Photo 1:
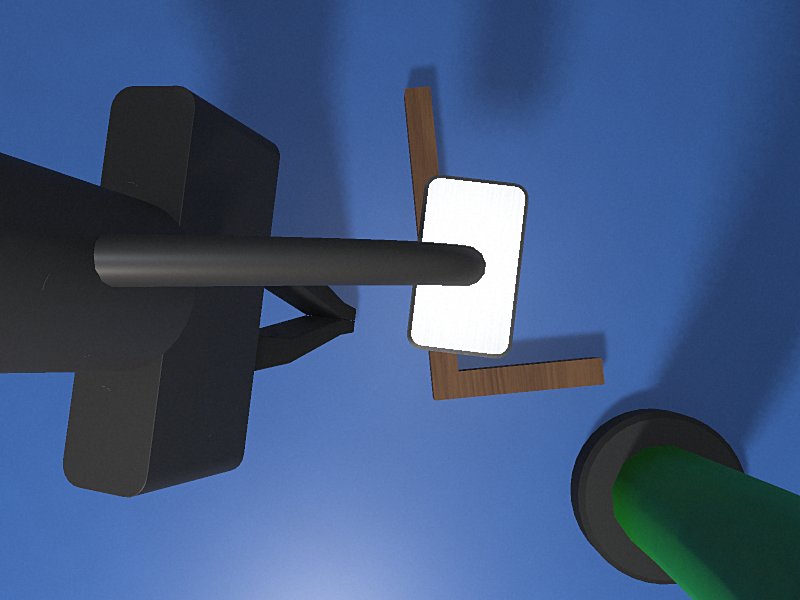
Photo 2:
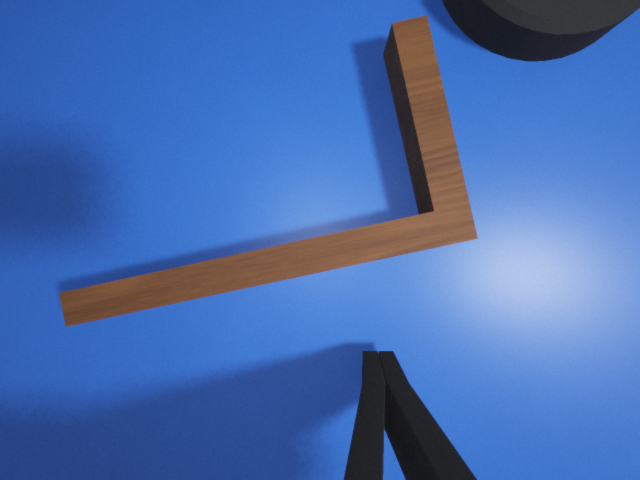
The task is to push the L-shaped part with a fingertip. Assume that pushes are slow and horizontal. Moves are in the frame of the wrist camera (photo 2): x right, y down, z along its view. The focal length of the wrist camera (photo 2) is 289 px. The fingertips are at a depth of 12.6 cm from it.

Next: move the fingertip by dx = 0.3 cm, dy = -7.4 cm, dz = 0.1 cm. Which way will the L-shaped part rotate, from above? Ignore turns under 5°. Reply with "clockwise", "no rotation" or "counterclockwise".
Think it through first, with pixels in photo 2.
The push goes from [377, 372] to [384, 203].
In photo 2, it goes mostly up.
The center of mass is at [316, 220].
The push's line passes right of the center of mass.
Pushing up, right of the center of mass, turns it counterclockwise.
Answer: counterclockwise
